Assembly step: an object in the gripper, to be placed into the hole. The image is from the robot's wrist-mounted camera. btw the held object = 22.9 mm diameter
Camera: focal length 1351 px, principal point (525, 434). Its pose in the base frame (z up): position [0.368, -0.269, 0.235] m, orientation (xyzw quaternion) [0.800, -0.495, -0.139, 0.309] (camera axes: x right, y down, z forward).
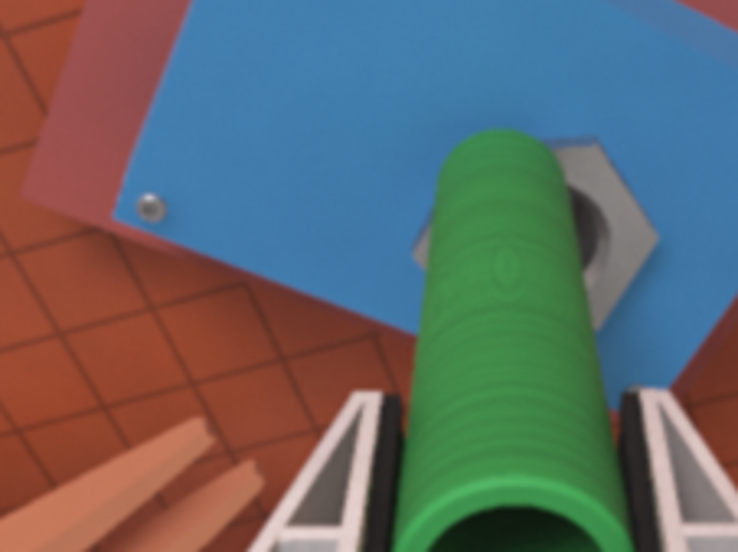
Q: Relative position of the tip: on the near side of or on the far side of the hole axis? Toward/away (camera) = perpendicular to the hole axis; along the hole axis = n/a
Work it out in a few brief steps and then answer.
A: Tip at (501, 193), hole at (536, 247)
Gap along the axis ≈ 2.8 mm
Pushed straight in, it lands at (500, 186)
Its miss has a component of 65.8 px to the near side
Scale that way ≈ 4.88 px/mm
Offset = 65.8 / 4.88 = 13.5 mm
=> Near side
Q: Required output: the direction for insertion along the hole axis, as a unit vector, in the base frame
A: [0.00, 0.00, -1.00]
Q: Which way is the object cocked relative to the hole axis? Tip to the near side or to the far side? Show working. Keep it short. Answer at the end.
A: If it were straight, the object would be seen about 29° from end-on
It's seen about 17° from end-on
Its rear end leans 29 - 17 = 12° to the near side, so its tip points to the far side
=> Far side
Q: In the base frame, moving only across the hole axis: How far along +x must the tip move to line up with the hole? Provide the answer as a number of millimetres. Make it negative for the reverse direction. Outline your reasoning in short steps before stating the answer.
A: Move right ≈ 4.6 mm, along [0.58, -0.81, 0.00]
Move to the far side ≈ 13.5 mm, along [-0.81, -0.58, 0.00]
x: 4.6 × 0.58 + 13.5 × -0.81 = -8.3 mm
=> -8.3
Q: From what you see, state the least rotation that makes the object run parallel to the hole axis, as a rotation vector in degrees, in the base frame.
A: [9, -10, 0]
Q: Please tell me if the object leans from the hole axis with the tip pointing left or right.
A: Right
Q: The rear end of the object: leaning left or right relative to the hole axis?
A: Left
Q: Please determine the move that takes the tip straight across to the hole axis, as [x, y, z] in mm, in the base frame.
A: [-8.2, -11.6, 0.0]
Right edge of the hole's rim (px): (599, 237)
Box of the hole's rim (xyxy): [472, 190, 599, 300]
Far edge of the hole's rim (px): (544, 299)
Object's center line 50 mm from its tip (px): (505, 296)
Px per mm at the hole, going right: 5.5
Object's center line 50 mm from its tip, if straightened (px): (525, 364)
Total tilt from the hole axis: 13°
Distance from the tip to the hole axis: 14.2 mm
